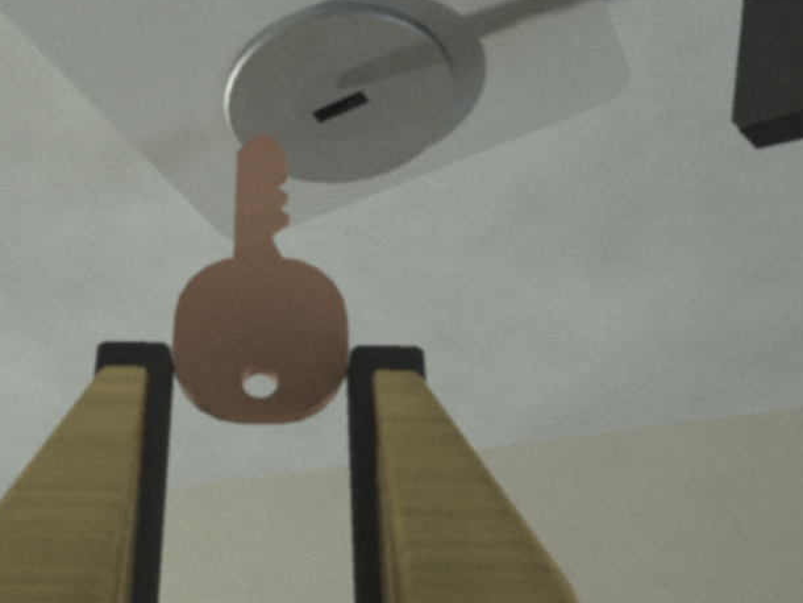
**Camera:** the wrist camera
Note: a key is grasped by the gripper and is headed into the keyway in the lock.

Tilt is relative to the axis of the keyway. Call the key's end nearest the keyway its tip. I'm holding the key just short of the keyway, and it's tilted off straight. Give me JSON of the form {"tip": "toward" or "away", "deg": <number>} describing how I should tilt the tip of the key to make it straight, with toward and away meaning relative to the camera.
{"tip": "away", "deg": 7}
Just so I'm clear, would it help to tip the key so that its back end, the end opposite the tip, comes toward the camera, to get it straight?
Yes
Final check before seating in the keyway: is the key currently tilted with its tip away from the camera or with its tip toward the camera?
It is tilted with its tip 7° toward the camera.
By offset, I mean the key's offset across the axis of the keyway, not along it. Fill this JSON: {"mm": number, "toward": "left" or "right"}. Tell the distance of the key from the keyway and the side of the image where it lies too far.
{"mm": 10.6, "toward": "left"}
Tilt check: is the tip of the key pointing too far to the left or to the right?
right
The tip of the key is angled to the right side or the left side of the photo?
It is angled to the right side.
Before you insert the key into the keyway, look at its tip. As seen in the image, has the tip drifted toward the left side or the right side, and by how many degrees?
The right side, 3 degrees
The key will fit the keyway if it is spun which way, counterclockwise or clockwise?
counterclockwise
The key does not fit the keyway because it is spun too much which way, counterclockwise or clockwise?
clockwise
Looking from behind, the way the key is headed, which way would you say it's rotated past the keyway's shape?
Clockwise.
